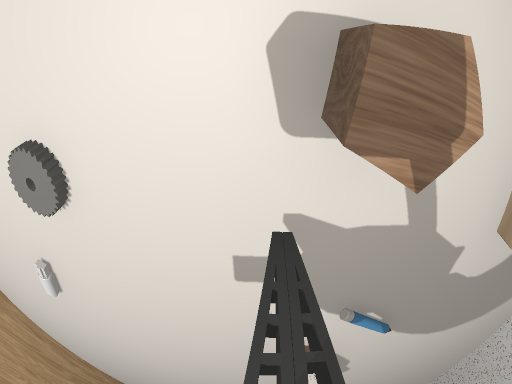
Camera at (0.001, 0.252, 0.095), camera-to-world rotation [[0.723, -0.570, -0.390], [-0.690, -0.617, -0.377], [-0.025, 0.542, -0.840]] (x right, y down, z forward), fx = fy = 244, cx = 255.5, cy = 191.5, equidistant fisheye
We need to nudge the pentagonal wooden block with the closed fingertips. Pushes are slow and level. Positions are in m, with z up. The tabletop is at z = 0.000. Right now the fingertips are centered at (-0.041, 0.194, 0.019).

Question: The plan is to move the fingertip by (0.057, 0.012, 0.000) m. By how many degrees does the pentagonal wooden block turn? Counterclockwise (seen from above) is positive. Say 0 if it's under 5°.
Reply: 0

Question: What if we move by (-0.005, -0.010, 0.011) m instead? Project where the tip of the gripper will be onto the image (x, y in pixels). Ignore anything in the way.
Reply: (288, 273)

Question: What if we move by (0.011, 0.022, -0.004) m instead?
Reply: (267, 183)

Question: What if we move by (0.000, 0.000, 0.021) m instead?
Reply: (284, 276)

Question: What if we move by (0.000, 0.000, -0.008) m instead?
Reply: (280, 224)
